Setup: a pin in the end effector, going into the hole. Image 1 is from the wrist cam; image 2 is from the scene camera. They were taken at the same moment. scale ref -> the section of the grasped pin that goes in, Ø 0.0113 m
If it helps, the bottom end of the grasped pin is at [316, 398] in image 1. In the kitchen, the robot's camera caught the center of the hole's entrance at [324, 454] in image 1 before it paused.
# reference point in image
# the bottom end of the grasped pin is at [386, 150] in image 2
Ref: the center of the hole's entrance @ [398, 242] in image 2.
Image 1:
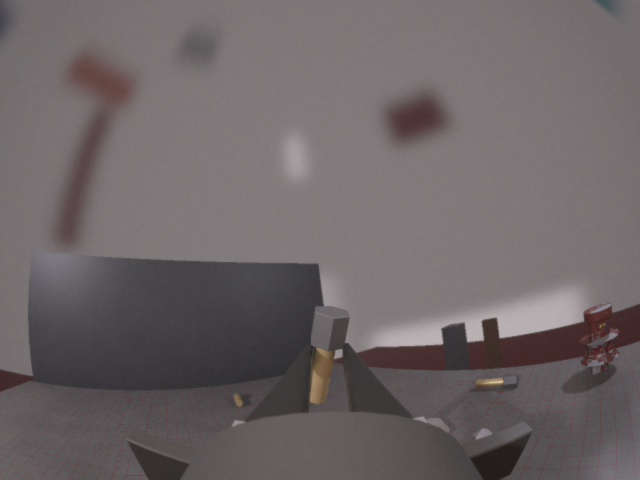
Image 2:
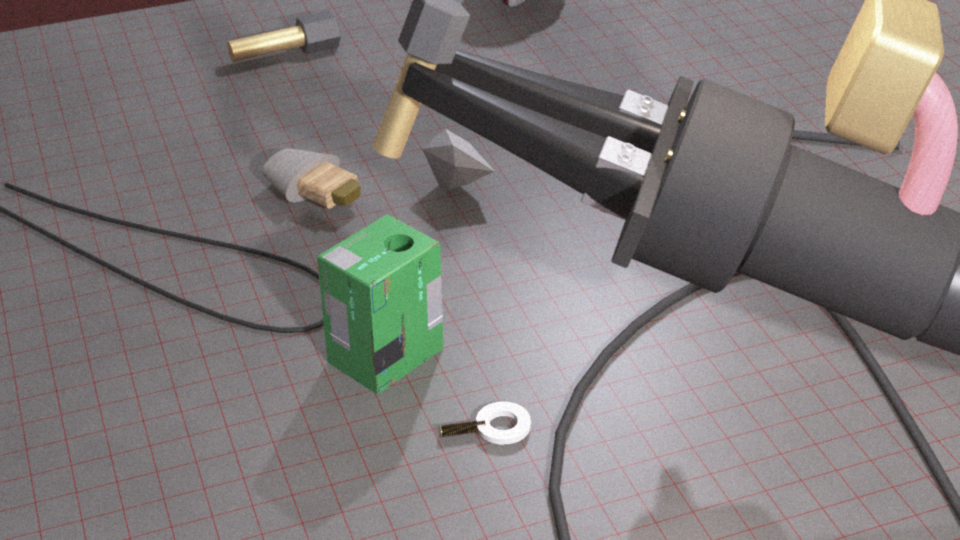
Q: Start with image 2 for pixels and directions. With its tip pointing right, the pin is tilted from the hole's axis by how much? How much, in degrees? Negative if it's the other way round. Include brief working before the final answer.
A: Tip at [386, 150]
50 mm back along its center line: [433, 29]
If it were straight, that would be at [379, 30]
The difference has a component of 54.1 px right
At about 2.81 px/mm, that's 54.1 / 2.81 = 19.3 mm
Its tail end leans asin(19.3 / 50) = 23° that way, so its tip points left
Final answer: -23
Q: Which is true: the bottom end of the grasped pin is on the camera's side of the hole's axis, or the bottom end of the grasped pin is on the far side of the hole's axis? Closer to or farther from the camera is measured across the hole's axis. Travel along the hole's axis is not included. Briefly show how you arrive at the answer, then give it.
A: Image 2: tip at [386, 150], hole at [398, 242]
Image 1: tip at [316, 398], hole at [324, 454]
Let g be the gap along the axis, d the offset away from image 2's camera, and s the offset to the right in image 2
s ≈ -2.7 mm
In image 2 it looks 34.6 mm out along the axis: 0.81 g + 0.59 d = 34.6
In image 1 it looks 0.6 mm across the axis (right is positive): 0.97 d + 0.24 s = 0.6
Solving: g = 41.8 mm, d = 1.3 mm
Final answer: Far side
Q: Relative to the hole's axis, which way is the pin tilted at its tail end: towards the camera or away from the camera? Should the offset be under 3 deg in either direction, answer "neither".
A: Away
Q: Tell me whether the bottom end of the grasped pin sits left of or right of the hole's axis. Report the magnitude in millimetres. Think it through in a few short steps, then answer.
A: Tip at [386, 150], hole at [398, 242]
Gap along the axis ≈ 41.8 mm
Pushed straight in, it lands at [391, 241]
Its miss has a component of 7.0 px left
Scale that way ≈ 2.57 px/mm
Offset = 7.0 / 2.57 = 2.7 mm
Final answer: Left, 2.7 mm
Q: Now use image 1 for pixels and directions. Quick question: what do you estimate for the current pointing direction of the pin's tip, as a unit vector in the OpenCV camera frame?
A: [-0.14, 0.99, 0.04]
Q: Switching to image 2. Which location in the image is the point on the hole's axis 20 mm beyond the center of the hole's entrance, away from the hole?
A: [396, 200]
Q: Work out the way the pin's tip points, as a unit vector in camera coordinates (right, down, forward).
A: [-0.36, 0.84, 0.41]
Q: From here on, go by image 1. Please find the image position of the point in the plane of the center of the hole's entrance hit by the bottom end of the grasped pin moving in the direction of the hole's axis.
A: [325, 452]
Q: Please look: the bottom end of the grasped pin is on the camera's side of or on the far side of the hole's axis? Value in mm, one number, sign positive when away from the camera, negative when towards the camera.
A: 3.0
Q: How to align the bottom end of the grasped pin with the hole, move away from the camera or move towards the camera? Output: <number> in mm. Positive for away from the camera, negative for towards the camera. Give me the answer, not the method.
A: -3.0
